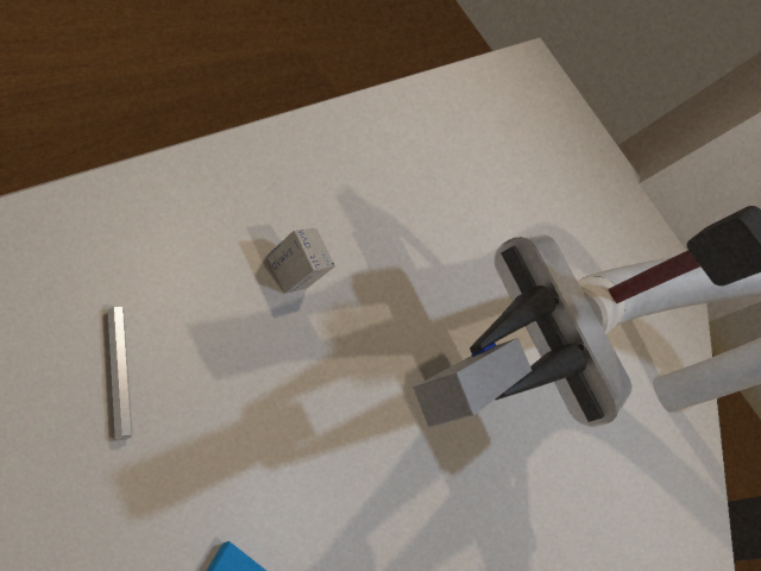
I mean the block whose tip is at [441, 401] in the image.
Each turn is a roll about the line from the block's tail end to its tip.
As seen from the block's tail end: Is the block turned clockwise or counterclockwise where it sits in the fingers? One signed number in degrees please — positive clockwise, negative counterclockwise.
-4.5

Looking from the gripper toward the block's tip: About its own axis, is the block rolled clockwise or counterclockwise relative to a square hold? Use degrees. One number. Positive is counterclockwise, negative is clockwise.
4.5
